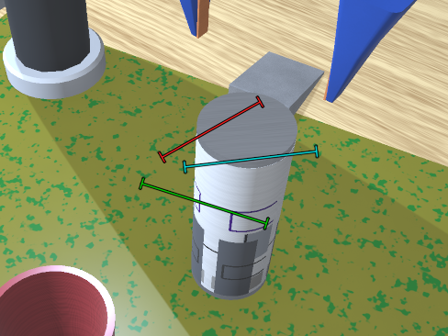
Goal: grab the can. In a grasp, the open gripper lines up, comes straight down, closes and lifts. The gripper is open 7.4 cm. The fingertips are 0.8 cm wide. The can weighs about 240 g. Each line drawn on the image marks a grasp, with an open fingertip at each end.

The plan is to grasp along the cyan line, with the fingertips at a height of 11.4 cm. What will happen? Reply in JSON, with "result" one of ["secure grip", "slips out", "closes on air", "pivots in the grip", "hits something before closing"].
{"result": "secure grip"}
